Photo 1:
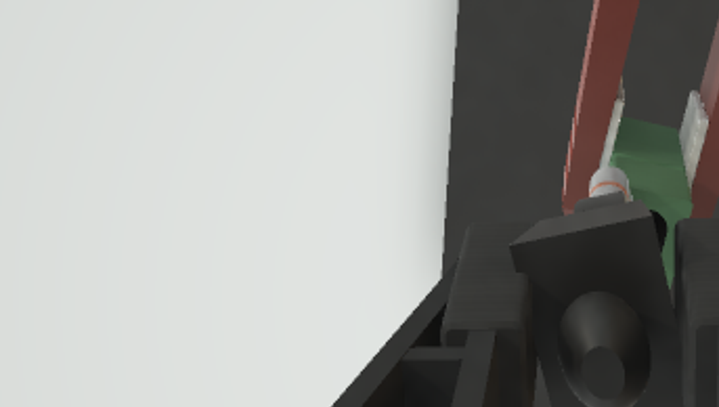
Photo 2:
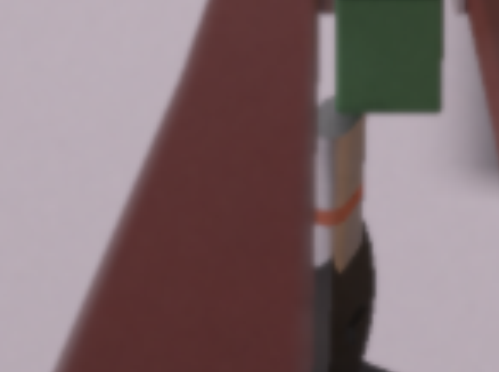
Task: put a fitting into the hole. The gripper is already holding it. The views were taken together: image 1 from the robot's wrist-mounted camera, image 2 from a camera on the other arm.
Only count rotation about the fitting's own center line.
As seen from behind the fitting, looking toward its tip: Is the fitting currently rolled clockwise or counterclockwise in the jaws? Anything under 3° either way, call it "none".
counterclockwise
